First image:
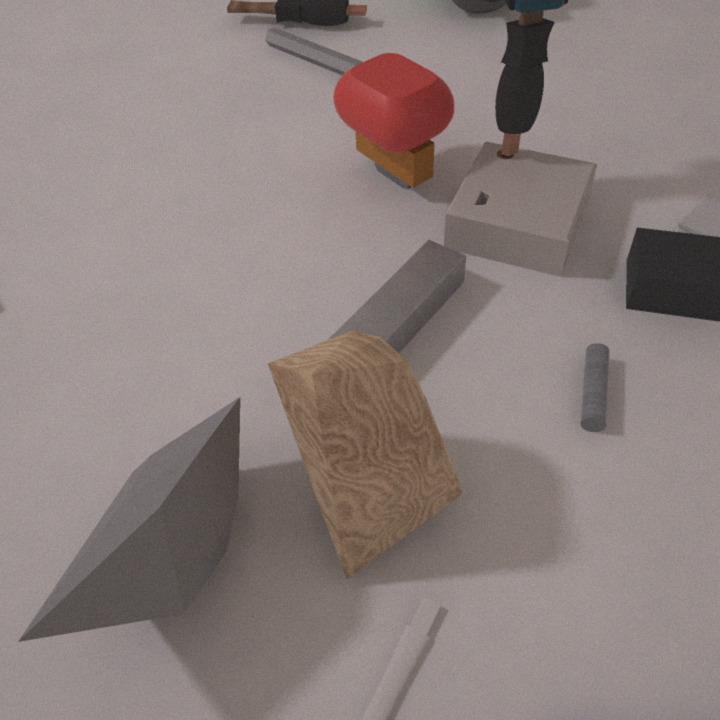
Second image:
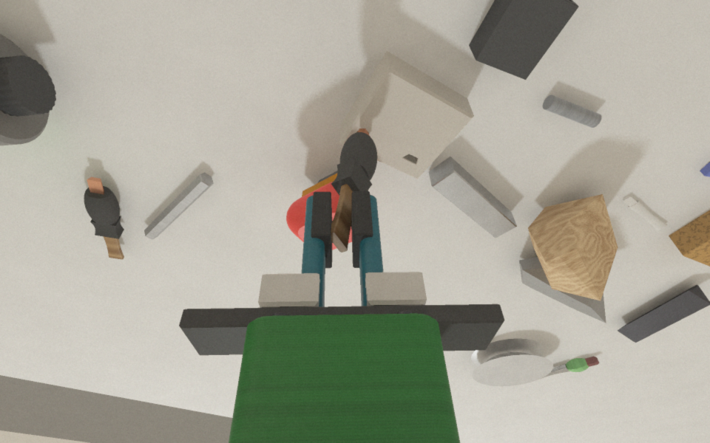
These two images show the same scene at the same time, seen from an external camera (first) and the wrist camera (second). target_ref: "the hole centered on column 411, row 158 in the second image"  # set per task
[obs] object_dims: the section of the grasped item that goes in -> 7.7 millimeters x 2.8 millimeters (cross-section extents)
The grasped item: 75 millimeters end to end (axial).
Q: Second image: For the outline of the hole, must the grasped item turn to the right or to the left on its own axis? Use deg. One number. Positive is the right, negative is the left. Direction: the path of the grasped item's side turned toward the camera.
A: -30
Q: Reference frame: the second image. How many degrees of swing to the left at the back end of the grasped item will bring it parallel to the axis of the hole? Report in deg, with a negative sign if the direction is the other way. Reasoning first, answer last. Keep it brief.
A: Tip at (365, 133)
50 mm back along its center line: (349, 197)
If it were straight, that would be at (368, 205)
The difference has a component of 17.8 px to the left
At about 2.51 px/mm, that's 17.8 / 2.51 = 7.1 mm
Its back end leans asin(7.1 / 50) = 8° that way, so its tip points to the right
Answer: -8
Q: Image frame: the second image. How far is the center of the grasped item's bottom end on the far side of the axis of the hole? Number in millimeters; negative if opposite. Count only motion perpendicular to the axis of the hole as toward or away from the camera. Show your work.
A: The second image: tip at (365, 133), hole at (411, 158)
The first image: tip at (510, 153), hole at (482, 198)
Let g be the gap along the axis, d the offset away from the second image's camera, and s the offset to the right in the second image
s ≈ -21.4 mm
In the second image it looks -16.0 mm out along the axis: 0.62 g + 0.78 d + 0.06 s = -16.0
In the first image it looks 17.7 mm out along the axis: 0.8 g - 0.26 d - 0.55 s = 17.7
Solving: g = 1.0 mm, d = -19.7 mm
Answer: -19.7
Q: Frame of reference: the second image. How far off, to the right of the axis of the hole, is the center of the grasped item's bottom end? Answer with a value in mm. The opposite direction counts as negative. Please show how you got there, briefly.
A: Tip at (365, 133), hole at (411, 158)
Gap along the axis ≈ 1.3 mm
Pushed straight in, it lands at (365, 132)
Its miss has a component of 42.8 px to the left
Scale that way ≈ 2.01 px/mm
Offset = 42.8 / 2.01 = 21.3 mm
Answer: -21.3
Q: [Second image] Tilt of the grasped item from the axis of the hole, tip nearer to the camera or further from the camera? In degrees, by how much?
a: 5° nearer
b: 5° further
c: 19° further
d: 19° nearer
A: b
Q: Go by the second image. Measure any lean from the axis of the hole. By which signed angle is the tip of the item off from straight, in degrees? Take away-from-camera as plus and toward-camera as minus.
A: +5°
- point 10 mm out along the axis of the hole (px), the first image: (485, 175)
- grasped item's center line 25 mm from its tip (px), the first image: (520, 88)
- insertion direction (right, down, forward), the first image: [0.03, 0.64, 0.76]
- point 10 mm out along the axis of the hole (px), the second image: (413, 171)
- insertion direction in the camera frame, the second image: [0.01, -0.74, 0.67]
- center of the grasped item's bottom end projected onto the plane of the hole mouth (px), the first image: (510, 156)
